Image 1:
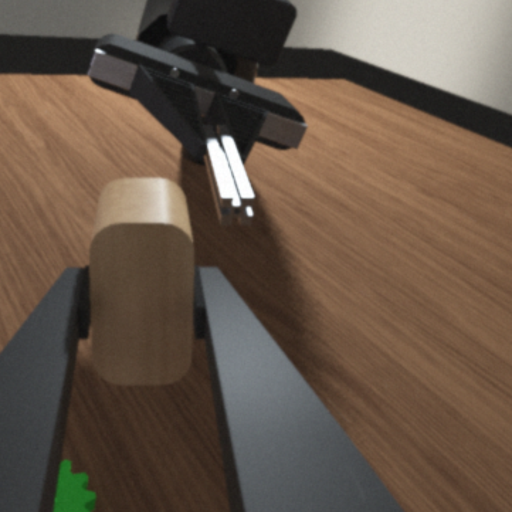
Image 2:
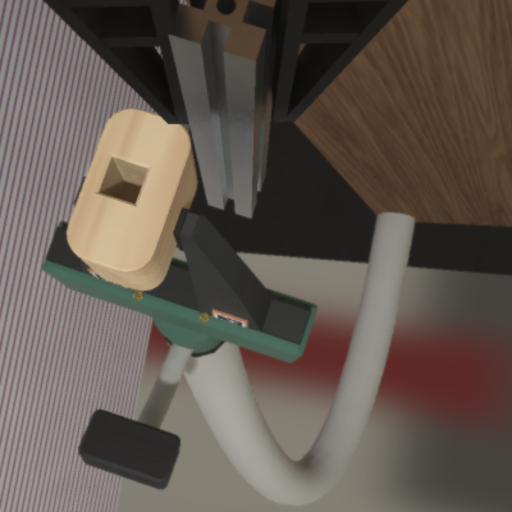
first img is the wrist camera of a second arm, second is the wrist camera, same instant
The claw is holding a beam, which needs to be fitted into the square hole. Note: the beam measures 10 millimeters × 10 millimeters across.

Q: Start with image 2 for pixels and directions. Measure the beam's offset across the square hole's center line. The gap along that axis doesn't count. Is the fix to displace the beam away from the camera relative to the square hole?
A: Yes
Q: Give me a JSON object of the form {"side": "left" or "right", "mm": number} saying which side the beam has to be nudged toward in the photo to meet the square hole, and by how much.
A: {"side": "left", "mm": 25.6}
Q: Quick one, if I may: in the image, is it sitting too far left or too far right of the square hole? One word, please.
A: right
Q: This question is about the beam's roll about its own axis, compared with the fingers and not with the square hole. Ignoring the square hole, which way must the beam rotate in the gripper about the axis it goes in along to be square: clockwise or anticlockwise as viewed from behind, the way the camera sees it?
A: anticlockwise
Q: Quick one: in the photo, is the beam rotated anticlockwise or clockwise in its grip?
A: It's rotated clockwise in its grip.
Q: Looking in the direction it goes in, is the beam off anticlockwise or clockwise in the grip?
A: clockwise
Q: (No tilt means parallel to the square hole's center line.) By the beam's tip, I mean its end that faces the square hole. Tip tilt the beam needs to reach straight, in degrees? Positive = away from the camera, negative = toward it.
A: -3°
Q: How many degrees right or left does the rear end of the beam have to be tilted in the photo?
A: 2° right.
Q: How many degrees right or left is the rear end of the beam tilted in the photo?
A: 2° left.
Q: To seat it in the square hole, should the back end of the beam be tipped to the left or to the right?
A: right
